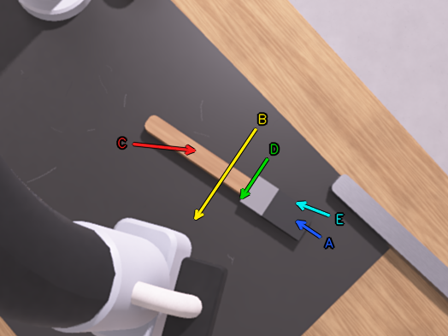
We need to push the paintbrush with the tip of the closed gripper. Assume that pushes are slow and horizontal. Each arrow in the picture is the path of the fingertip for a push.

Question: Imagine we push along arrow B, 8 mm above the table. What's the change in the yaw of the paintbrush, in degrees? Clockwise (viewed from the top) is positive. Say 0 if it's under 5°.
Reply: -41
